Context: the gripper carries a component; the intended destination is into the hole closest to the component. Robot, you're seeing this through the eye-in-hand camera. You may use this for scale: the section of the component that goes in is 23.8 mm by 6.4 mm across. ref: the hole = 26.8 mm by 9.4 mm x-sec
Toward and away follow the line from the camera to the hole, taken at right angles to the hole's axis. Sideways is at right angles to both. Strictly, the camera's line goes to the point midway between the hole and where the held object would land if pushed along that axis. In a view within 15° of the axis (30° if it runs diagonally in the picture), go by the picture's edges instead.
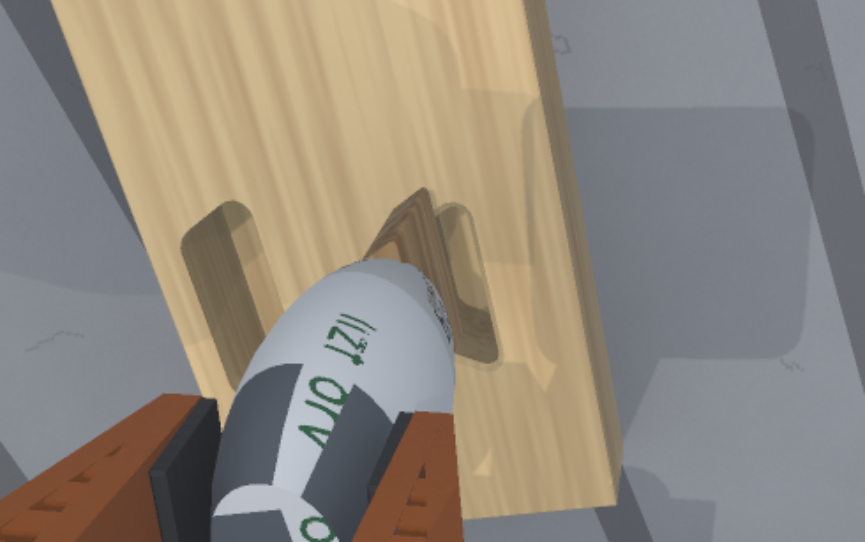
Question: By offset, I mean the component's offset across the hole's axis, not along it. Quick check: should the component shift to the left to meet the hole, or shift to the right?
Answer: It should shift to the right.

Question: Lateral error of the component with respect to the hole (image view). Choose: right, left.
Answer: Left

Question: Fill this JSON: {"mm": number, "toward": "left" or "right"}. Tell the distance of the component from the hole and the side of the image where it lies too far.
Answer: {"mm": 5.6, "toward": "left"}

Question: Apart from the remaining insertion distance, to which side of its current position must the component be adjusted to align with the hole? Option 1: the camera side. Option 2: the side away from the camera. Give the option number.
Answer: 2
